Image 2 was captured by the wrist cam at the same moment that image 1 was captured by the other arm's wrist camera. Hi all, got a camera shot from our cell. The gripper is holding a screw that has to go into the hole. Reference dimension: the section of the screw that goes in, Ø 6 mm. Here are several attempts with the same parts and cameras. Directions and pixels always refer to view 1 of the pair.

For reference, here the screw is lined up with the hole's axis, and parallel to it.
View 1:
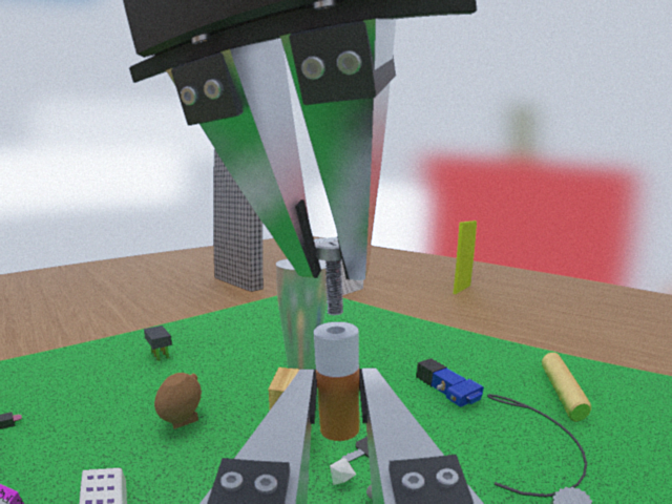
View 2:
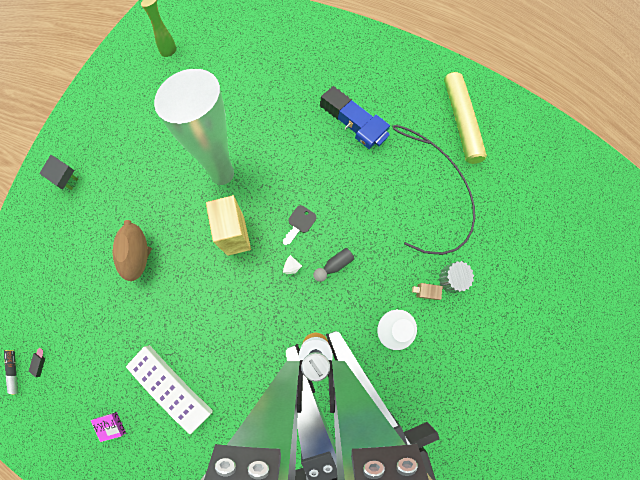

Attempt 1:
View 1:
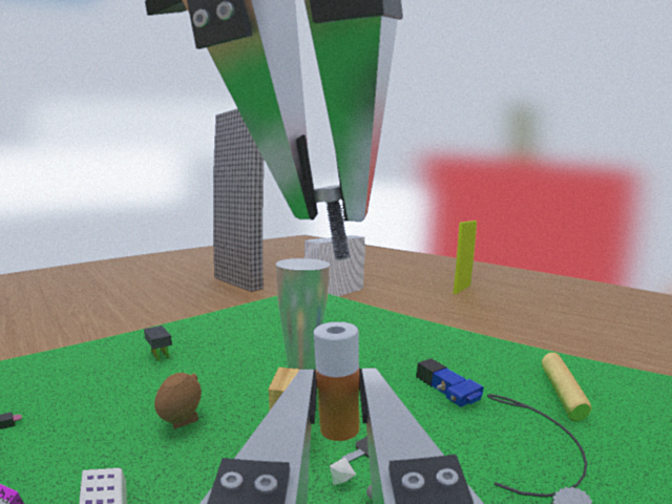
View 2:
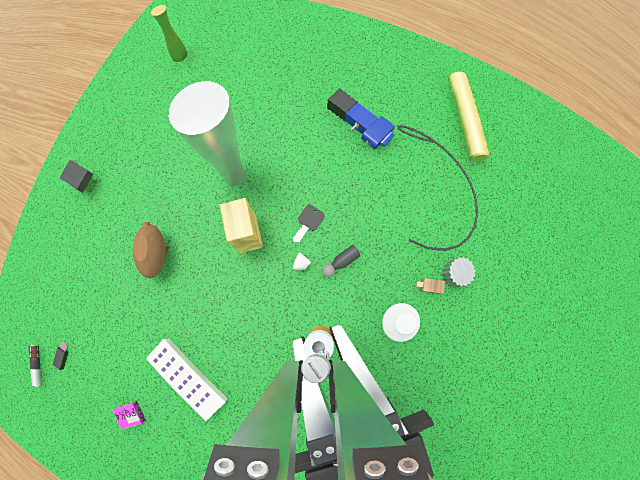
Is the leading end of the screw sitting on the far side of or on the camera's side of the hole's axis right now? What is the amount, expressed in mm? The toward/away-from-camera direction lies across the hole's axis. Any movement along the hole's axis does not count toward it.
1.1 mm to the camera's side
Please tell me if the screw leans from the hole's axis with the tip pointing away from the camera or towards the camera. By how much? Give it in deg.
2 deg away
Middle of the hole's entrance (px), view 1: (335, 329)

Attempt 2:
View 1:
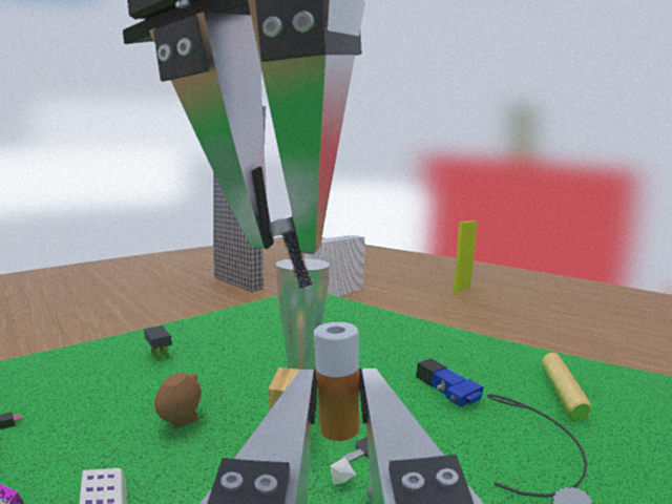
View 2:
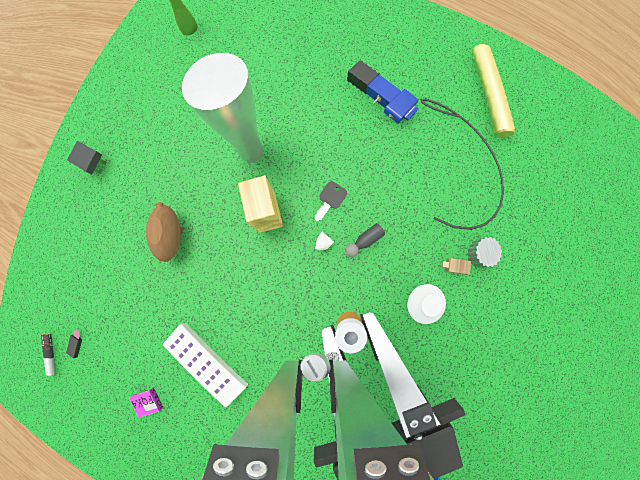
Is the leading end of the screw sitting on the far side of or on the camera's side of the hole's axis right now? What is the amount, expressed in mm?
2.1 mm to the camera's side
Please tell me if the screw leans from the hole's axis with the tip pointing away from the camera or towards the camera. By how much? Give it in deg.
10 deg towards
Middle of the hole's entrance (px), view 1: (335, 329)

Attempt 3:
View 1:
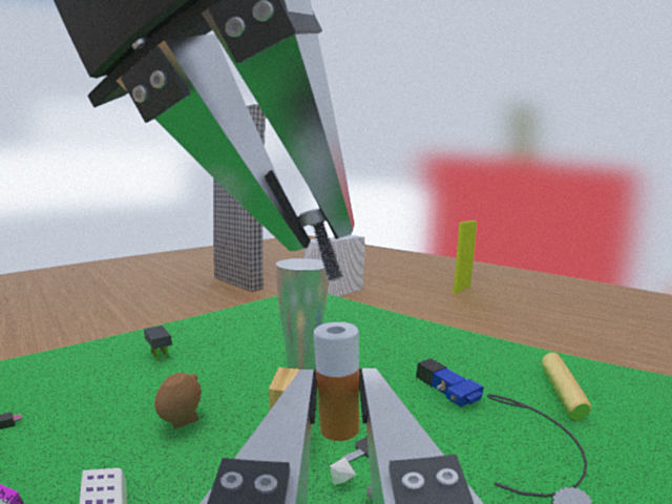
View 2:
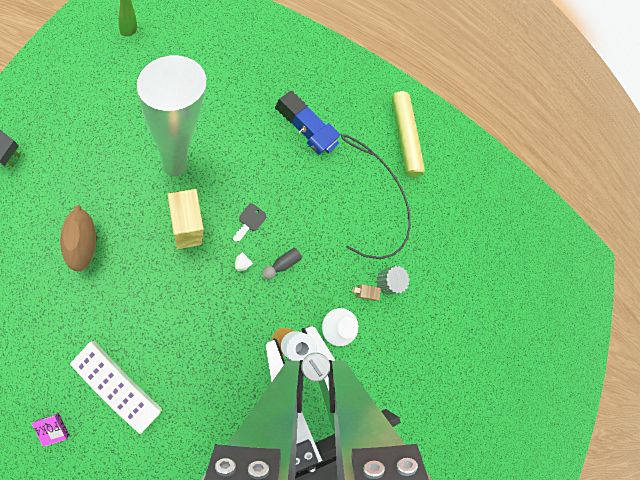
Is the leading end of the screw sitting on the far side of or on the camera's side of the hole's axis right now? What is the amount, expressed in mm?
2.5 mm to the camera's side
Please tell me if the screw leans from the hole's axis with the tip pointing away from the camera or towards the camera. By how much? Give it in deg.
6 deg towards
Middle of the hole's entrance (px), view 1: (335, 329)

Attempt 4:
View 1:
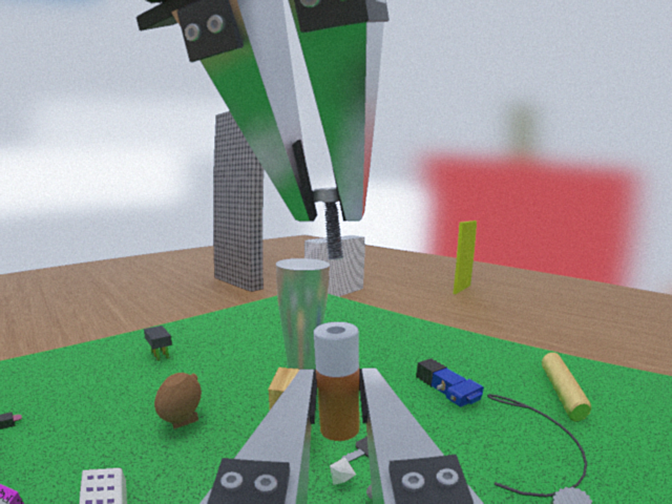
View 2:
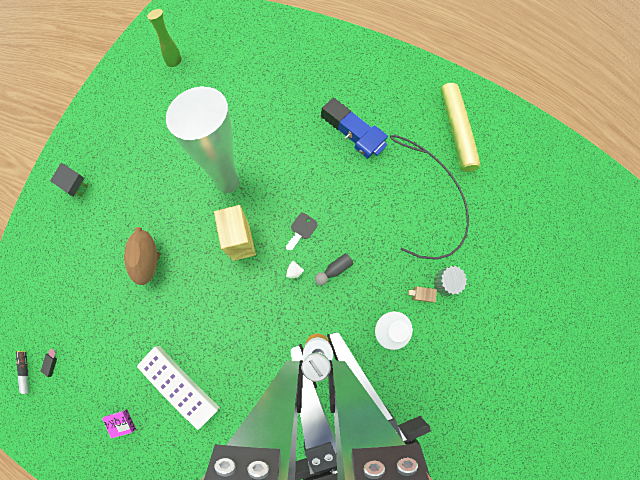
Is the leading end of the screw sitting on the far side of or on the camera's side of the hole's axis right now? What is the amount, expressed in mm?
2.1 mm to the far side
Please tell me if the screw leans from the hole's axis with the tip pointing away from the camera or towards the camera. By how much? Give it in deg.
0 deg
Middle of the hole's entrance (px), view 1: (335, 329)

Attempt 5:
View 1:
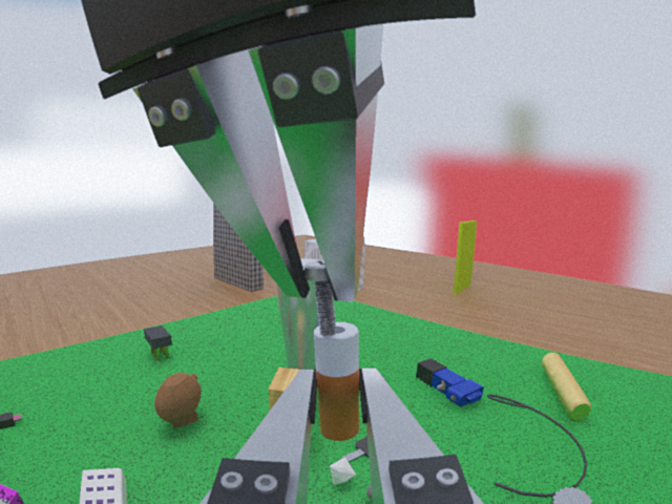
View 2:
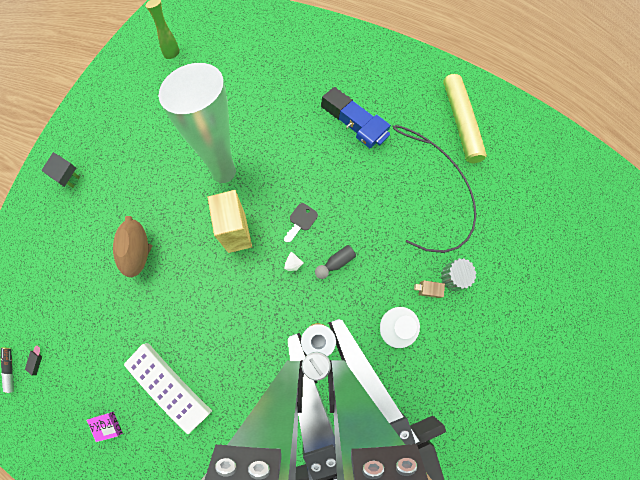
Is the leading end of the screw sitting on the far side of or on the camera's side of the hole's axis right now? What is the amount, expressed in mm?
7.8 mm to the camera's side
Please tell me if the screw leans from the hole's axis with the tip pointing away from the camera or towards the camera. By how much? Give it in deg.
1 deg towards
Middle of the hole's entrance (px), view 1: (335, 329)
